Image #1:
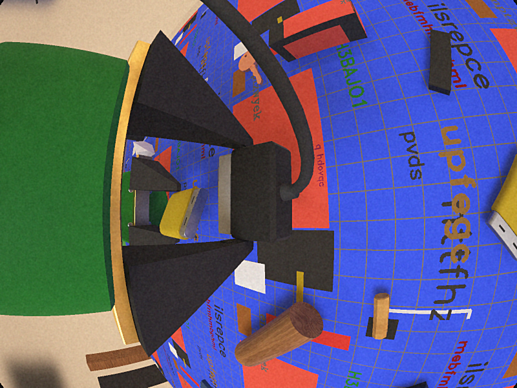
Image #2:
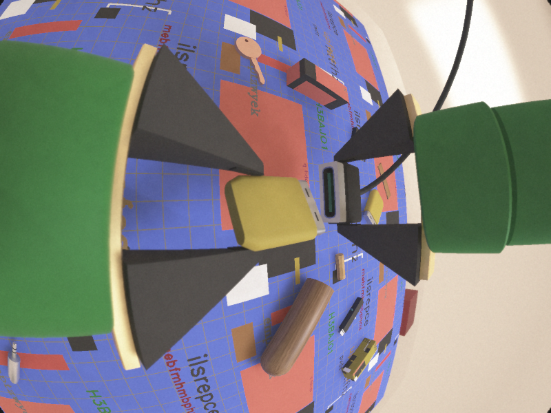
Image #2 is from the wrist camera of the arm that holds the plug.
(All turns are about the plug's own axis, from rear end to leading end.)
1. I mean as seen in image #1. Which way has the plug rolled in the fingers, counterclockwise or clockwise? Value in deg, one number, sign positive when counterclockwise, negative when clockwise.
-23
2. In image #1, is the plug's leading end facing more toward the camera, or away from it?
toward
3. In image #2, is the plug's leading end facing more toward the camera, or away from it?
away
